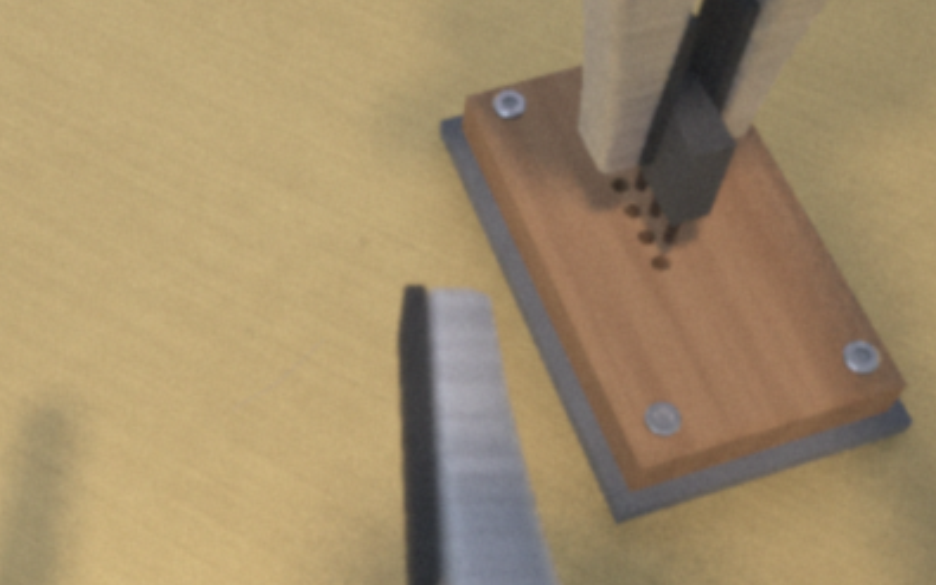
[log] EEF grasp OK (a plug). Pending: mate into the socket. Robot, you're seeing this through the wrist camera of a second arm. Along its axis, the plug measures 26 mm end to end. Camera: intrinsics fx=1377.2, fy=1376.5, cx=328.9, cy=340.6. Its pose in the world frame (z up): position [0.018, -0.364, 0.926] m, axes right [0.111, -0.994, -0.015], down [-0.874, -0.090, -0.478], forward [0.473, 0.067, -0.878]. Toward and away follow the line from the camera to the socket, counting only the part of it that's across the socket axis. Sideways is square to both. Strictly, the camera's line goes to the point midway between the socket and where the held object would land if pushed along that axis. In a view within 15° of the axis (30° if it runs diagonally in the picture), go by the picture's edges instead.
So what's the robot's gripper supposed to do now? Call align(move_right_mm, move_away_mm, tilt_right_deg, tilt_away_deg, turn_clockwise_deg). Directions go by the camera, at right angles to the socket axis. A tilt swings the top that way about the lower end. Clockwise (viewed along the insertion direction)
align(0.1, -0.1, 0, 0, 0)
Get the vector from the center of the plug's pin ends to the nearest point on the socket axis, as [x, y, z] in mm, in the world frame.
[-0.1, 0.0, 0.0]
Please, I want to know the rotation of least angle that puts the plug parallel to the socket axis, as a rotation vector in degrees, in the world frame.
[0, 0, 0]
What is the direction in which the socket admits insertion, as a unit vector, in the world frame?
[0.00, 0.00, -1.00]
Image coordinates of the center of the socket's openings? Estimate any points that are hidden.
(640, 223)
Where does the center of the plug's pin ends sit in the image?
(647, 199)
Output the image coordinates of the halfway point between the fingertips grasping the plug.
(660, 134)
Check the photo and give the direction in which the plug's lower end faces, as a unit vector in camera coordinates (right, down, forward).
[0.02, 0.48, 0.88]
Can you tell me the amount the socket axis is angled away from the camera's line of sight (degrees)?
35
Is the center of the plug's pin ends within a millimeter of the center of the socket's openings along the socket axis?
no
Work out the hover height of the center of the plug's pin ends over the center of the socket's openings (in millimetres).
6
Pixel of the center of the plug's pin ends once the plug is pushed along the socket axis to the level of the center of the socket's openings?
(640, 222)
